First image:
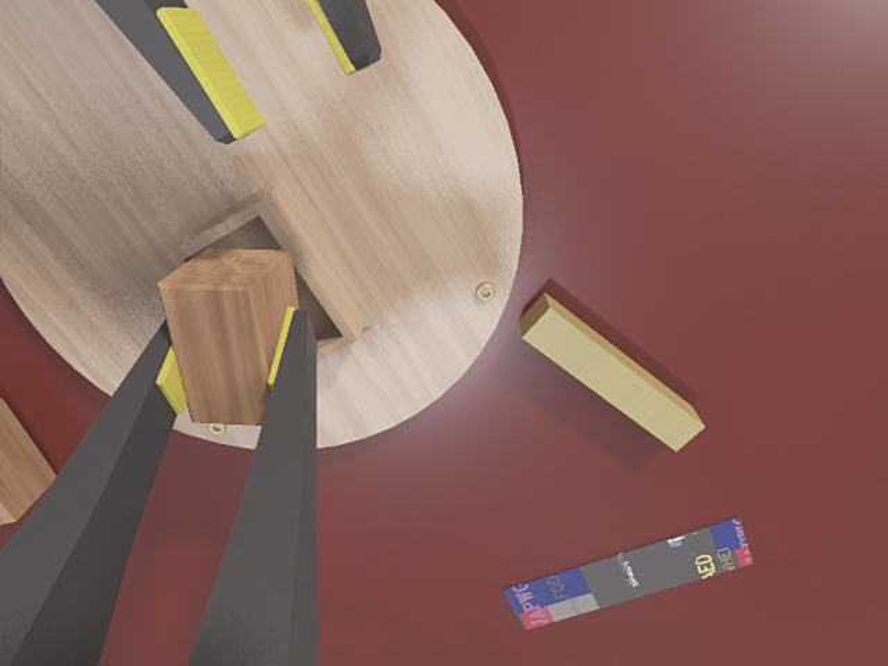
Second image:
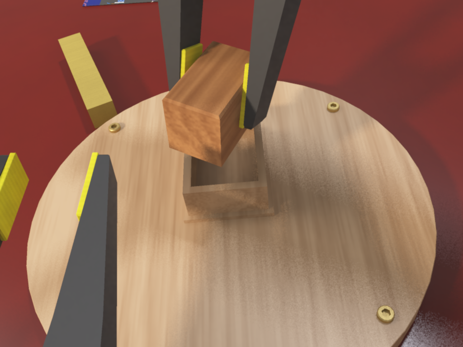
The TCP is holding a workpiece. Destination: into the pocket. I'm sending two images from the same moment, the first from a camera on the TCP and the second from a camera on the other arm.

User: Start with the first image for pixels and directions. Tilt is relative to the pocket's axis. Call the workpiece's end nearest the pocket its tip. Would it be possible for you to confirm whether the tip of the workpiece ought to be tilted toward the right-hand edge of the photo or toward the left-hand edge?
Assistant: It ought to be tilted toward the left-hand edge.
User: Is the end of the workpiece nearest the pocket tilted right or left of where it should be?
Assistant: right
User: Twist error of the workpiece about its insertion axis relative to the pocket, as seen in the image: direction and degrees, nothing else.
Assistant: clockwise 28.3°
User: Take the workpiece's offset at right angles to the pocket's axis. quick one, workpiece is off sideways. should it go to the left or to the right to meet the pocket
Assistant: to the left
